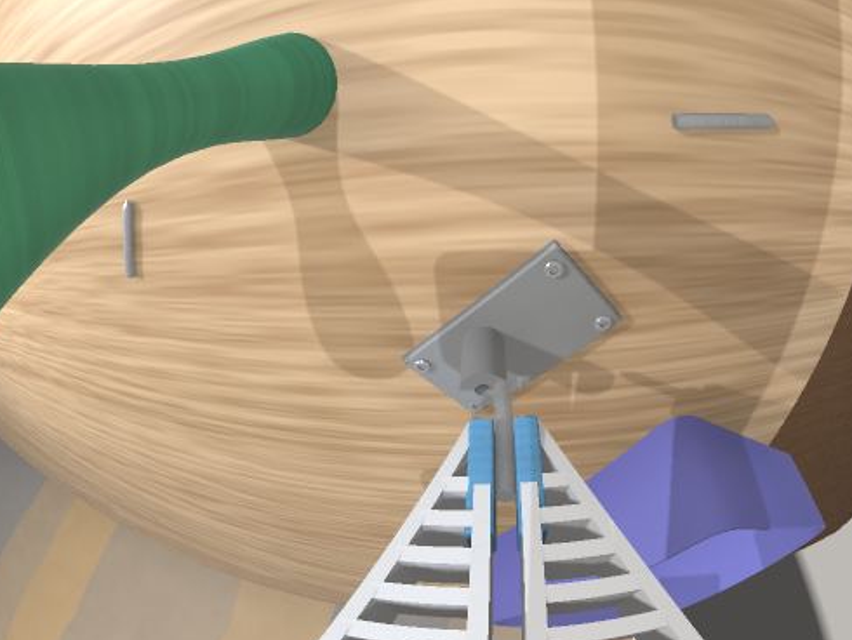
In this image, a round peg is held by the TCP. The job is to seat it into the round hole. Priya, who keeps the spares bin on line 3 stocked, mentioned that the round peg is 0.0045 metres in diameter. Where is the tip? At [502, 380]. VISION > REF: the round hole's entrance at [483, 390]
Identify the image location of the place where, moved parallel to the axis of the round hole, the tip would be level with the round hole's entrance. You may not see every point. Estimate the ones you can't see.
[501, 375]
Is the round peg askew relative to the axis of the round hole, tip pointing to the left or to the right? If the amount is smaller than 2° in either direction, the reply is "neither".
neither
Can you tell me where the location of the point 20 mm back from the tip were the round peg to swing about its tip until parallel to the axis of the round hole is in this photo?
[504, 437]
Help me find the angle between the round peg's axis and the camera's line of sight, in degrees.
42
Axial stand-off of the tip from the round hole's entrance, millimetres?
2.0 mm
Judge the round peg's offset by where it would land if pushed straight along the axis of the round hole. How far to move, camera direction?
6.1 mm away from the camera.
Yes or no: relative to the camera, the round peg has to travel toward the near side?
No
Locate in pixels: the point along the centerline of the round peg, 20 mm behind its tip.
[504, 434]
